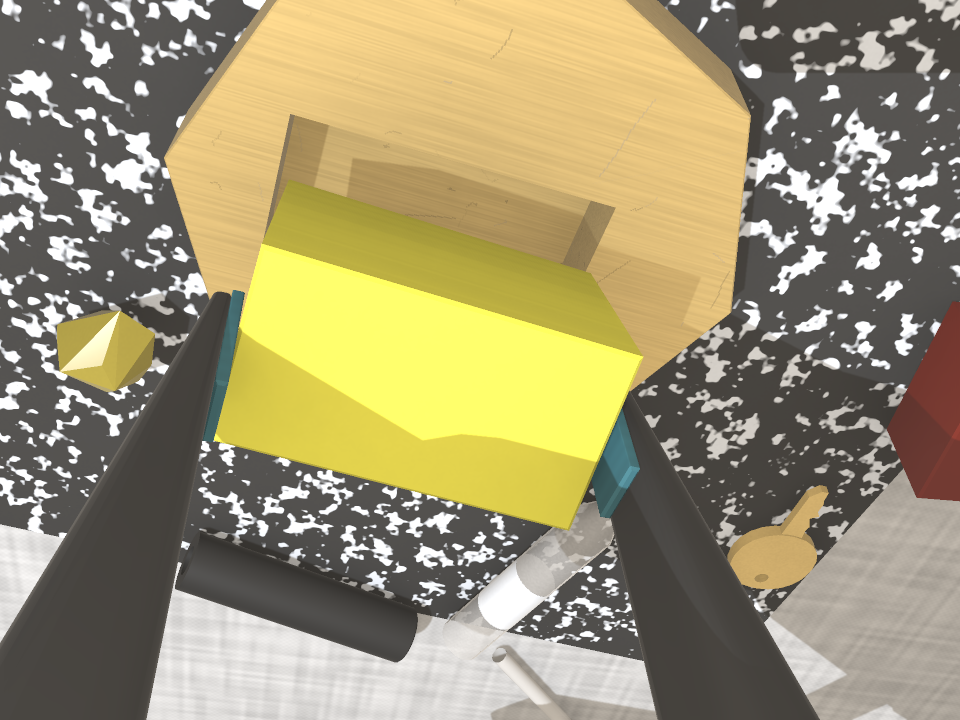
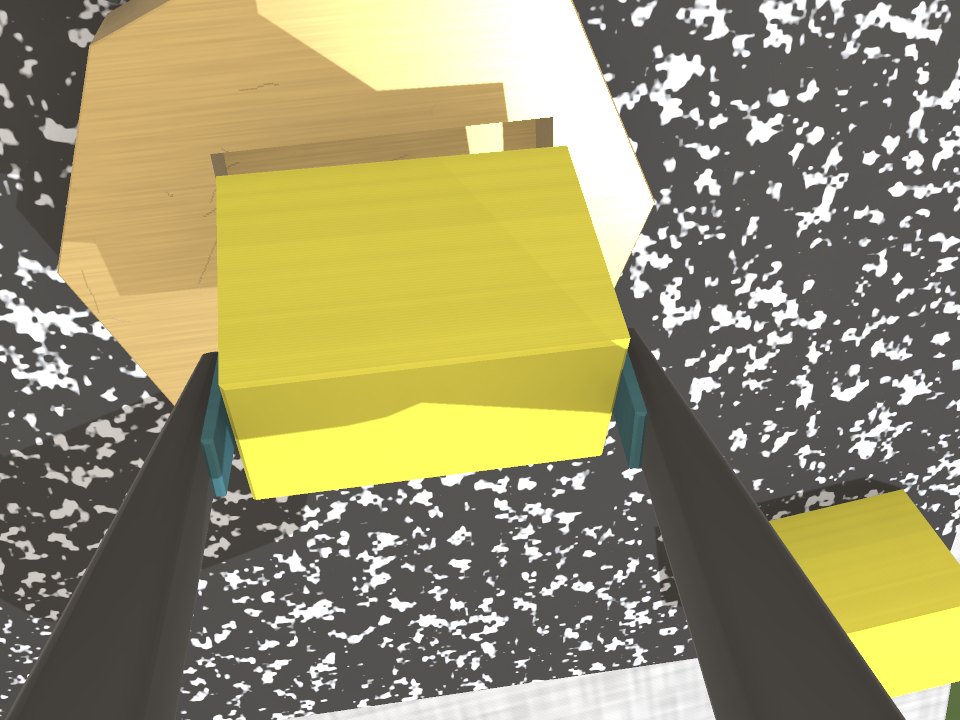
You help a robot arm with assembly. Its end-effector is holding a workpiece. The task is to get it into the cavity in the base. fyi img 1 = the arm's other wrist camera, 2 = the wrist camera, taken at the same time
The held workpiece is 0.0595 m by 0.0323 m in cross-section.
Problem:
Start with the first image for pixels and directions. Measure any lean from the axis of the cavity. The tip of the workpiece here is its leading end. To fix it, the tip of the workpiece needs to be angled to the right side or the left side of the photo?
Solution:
It needs to be angled to the right side.

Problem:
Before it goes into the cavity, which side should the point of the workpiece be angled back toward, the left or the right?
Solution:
It should be angled back toward the right.

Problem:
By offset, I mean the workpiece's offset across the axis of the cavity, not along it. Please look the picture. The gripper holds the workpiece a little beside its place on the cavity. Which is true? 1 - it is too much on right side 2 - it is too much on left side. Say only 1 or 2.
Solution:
2

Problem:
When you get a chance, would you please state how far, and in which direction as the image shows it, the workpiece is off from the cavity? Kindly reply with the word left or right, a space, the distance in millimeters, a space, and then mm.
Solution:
left 1.5 mm

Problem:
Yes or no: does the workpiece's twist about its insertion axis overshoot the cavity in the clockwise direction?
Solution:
Yes

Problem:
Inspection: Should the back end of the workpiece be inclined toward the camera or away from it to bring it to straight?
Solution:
The back end should be inclined 18° away from the camera.

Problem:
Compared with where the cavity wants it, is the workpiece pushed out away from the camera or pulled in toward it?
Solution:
Pushed out

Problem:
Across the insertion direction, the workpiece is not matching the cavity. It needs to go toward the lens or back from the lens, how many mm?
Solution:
Toward the lens, 6.1 mm.
